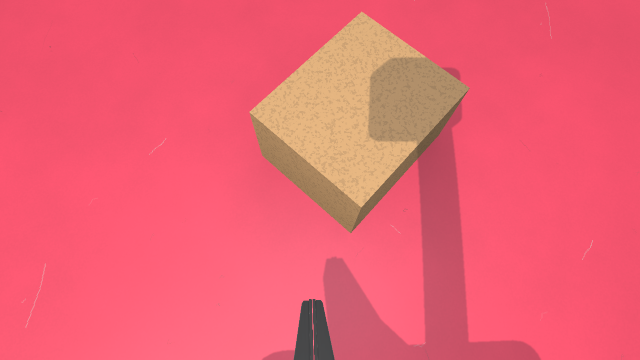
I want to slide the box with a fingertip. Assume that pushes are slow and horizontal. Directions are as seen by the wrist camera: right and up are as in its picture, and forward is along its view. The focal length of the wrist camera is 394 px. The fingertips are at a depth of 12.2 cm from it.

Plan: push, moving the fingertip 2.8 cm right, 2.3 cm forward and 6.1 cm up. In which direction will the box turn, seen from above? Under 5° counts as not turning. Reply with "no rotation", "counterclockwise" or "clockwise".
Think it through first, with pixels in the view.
The push goes from (312, 306) to (390, 121).
In the view, it goes mostly up.
The center of mass is at (356, 125). Projected to the push's height, it's at (359, 110).
The push's line passes right of the center of mass.
Pushing up, right of the center of mass, turns it counterclockwise.
Answer: counterclockwise

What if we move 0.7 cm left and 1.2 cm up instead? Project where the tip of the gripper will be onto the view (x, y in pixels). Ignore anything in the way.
(288, 268)

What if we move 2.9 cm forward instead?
(313, 282)

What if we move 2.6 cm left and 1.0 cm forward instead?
(234, 296)
